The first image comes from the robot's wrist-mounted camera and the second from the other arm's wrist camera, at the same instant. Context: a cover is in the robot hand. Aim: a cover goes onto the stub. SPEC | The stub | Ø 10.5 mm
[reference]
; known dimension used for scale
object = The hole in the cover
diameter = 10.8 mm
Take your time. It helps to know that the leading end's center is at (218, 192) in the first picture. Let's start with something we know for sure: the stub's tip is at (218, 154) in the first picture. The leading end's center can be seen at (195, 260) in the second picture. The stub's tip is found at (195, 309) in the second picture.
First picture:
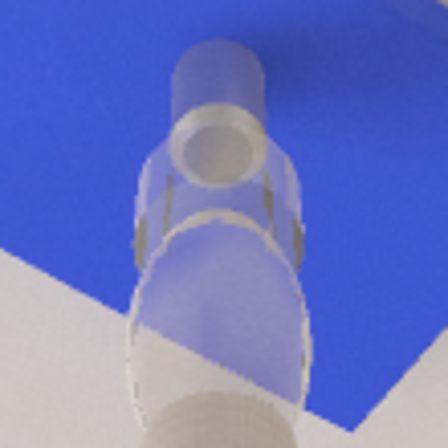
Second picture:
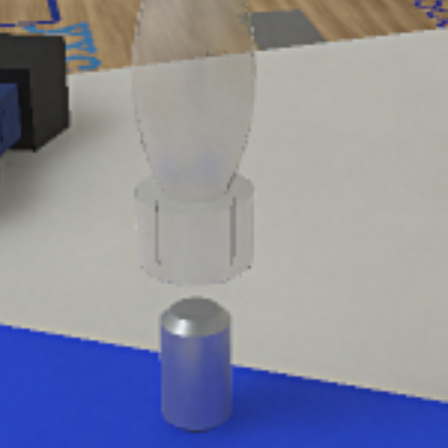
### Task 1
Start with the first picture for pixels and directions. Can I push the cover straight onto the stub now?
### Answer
Yes. It's lined up and straight, so slide it straight on.
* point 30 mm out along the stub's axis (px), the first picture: (217, 318)
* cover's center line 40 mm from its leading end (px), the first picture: (218, 445)
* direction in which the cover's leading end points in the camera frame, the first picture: [-0.01, -0.40, 0.92]
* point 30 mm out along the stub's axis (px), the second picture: (193, 107)
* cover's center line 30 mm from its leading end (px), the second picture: (193, 48)
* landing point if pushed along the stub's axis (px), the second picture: (195, 309)
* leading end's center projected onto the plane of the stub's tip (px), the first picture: (218, 154)
